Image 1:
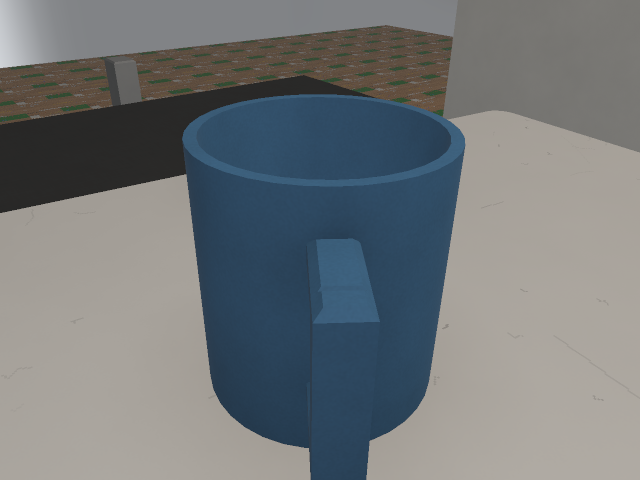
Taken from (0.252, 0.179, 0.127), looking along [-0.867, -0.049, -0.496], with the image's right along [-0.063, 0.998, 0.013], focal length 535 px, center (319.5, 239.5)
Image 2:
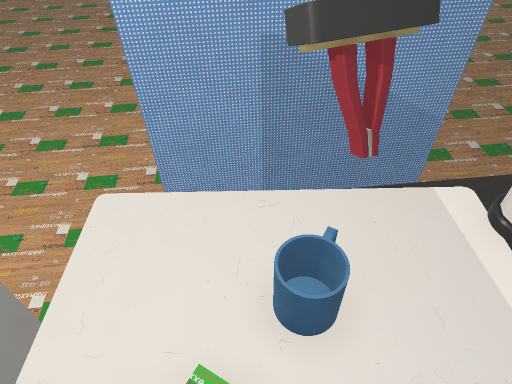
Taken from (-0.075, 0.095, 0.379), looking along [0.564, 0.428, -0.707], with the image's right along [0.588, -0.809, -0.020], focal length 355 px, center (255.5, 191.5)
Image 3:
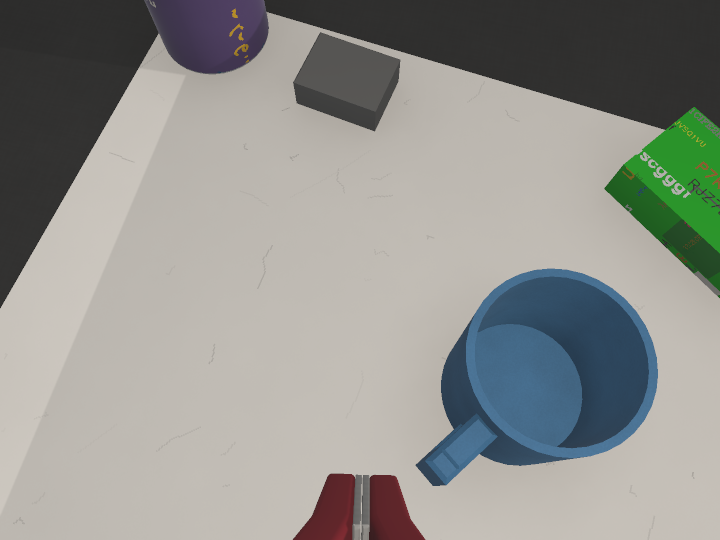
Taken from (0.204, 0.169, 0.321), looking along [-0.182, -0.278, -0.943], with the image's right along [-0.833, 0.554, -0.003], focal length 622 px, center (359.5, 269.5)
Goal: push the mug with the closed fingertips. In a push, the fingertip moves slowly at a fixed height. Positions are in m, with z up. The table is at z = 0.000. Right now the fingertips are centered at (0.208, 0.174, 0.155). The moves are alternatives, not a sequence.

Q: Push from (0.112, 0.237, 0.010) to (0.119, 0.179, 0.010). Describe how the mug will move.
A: It slides along with almost no turn.

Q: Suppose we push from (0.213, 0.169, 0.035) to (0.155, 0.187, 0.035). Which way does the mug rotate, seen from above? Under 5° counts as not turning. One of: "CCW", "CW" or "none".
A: CCW

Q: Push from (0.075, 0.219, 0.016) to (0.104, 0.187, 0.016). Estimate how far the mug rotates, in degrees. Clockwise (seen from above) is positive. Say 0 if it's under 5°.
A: 0

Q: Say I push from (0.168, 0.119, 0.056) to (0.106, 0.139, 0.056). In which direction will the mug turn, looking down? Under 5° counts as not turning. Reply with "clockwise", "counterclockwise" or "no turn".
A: clockwise

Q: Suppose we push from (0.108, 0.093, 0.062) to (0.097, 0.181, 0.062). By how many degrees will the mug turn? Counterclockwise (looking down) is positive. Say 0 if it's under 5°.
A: -54

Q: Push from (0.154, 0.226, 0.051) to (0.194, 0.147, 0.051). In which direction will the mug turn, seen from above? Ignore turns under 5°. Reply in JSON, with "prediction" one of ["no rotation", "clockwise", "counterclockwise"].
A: {"prediction": "clockwise"}

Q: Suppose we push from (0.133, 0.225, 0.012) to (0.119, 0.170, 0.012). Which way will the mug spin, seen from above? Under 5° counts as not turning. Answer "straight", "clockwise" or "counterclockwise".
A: straight
